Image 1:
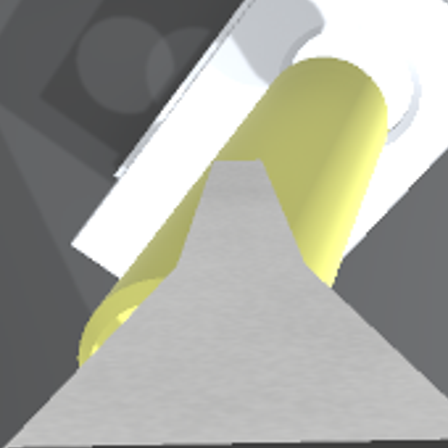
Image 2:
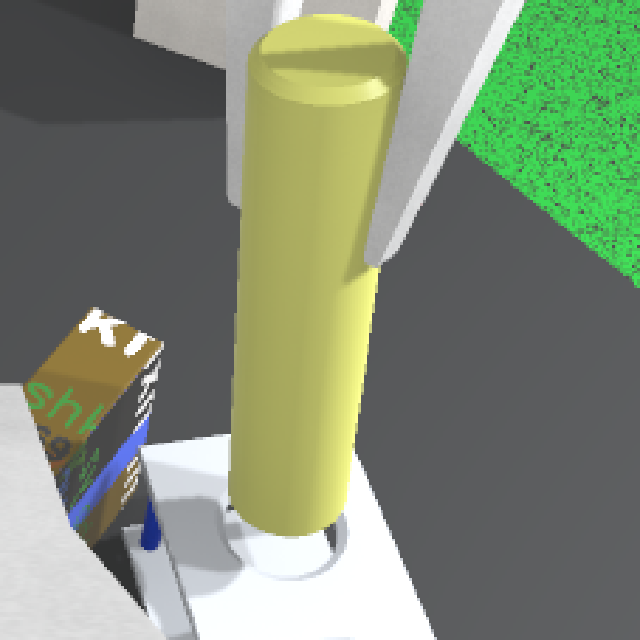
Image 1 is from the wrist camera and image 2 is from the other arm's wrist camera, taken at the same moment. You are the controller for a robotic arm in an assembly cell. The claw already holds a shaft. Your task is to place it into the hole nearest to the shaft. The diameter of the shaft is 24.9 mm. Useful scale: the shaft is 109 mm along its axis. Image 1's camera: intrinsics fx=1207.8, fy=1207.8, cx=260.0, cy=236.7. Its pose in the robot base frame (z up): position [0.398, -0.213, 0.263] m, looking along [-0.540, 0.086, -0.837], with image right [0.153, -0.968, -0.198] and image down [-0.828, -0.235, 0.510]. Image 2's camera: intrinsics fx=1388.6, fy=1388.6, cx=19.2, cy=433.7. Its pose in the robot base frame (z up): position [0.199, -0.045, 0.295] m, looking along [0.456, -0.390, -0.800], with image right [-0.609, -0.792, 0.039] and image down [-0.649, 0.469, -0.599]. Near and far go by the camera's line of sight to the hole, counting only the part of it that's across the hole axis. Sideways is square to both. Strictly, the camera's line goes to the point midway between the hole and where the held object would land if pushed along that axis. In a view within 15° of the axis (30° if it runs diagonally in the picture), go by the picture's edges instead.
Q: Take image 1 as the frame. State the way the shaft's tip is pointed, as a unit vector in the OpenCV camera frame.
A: [0.20, -0.37, 0.91]

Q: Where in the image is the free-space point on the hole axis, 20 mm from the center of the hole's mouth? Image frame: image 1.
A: (334, 132)

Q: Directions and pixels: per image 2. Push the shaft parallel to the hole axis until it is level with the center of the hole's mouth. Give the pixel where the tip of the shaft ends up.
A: (274, 530)

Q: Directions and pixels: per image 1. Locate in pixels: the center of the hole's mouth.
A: (348, 89)

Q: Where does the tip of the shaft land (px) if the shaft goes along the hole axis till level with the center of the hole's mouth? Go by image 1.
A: (336, 88)

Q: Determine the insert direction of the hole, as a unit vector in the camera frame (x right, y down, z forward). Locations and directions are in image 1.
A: [0.20, -0.51, 0.84]

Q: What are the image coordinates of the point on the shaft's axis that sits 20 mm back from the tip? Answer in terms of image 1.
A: (309, 147)

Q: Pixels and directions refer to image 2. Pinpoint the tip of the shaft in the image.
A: (286, 496)

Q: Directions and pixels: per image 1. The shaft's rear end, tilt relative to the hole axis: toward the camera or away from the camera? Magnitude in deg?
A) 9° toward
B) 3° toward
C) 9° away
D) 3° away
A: A

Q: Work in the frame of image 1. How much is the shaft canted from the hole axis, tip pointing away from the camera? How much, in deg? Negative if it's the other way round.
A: 9

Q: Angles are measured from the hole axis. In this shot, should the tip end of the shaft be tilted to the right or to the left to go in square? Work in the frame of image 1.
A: It should be tilted to the left.

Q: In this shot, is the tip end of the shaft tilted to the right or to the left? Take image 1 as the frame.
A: It's tilted to the right.

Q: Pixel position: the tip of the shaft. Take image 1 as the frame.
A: (326, 116)

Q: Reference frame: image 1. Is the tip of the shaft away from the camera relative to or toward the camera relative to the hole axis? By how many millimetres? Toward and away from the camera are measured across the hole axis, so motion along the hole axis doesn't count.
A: Away, 0.7 mm

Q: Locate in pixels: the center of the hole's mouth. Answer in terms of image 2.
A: (281, 524)

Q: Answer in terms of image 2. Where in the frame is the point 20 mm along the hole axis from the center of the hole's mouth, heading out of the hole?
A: (299, 472)

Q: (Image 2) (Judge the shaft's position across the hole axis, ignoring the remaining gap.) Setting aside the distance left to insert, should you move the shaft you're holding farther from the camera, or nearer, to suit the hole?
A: Farther

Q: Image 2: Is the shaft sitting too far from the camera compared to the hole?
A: No
